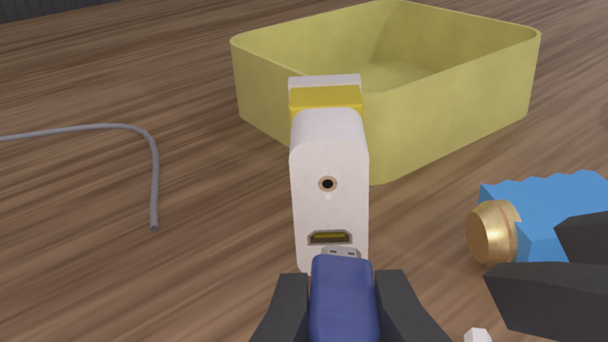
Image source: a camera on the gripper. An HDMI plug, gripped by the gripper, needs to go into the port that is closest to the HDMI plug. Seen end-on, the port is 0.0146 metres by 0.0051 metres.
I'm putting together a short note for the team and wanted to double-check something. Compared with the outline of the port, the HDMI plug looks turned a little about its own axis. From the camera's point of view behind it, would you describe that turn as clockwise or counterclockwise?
Clockwise
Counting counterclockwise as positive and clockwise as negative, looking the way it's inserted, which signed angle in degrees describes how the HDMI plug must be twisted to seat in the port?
9°
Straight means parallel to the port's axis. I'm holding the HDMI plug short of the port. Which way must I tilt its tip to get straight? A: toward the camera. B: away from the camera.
A
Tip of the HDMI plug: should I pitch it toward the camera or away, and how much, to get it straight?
Toward, 6°
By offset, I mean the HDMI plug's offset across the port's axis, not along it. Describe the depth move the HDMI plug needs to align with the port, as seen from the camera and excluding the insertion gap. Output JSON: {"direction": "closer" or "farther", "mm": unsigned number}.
{"direction": "farther", "mm": 0.9}
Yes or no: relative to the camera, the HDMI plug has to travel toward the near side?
No
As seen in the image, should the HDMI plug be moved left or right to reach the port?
Left
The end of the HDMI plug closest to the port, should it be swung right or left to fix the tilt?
It should be swung left.
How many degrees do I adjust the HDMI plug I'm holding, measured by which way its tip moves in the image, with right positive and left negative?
-2°
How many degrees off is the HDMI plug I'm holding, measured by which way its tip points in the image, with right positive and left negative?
2°
